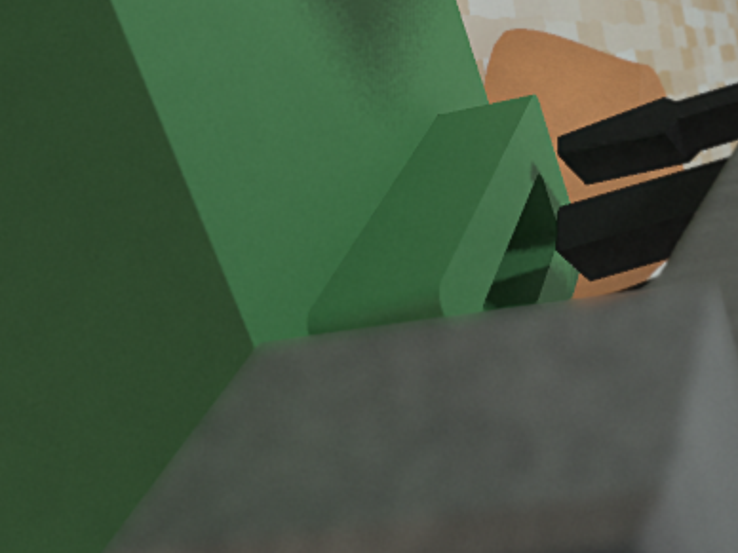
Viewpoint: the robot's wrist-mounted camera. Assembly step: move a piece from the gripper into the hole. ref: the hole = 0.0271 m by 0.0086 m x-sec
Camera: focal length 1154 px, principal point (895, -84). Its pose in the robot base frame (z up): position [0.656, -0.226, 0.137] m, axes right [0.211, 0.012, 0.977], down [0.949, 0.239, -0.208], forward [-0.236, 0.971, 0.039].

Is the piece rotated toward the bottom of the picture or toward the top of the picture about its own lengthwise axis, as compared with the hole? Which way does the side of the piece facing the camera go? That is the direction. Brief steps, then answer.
Across its tip, its midline runs from (567, 353) to (572, 151)
Matched to the hole, that would run from (539, 314) to (596, 188)
So it's rolled about 31° toward the bottom of the picture
=> Down

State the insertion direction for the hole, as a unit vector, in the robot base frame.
[0.00, 0.00, -1.00]

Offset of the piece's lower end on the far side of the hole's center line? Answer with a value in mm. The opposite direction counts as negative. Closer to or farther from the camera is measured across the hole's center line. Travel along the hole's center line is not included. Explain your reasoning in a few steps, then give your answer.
Tip at (570, 245), hole at (525, 268)
Gap along the axis ≈ 4.2 mm
Pushed straight in, it lands at (530, 254)
Its miss has a component of 7.2 px to the far side
Scale that way ≈ 3.14 px/mm
Offset = 7.2 / 3.14 = 2.3 mm
=> +2.3

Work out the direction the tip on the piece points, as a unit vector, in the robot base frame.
[0.06, 0.13, -0.99]

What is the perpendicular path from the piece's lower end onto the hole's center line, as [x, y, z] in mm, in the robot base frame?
[1.3, -2.3, 0.0]

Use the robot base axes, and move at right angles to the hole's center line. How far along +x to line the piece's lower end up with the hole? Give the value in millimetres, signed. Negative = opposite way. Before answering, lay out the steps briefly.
Move toward the bottom of the picture ≈ 1.2 mm, along [1.00, 0.02, 0.00]
Move to the far side ≈ -2.3 mm, along [-0.02, 1.00, 0.00]
x: 1.2 × 1.0 + -2.3 × -0.02 = 1.2 mm
=> +1.2

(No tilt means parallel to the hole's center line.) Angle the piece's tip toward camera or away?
toward

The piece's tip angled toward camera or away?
away
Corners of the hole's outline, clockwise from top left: (539, 168), (560, 234), (507, 390), (480, 311)
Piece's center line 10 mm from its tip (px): (659, 219)
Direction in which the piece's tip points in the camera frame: [-0.95, 0.29, 0.07]
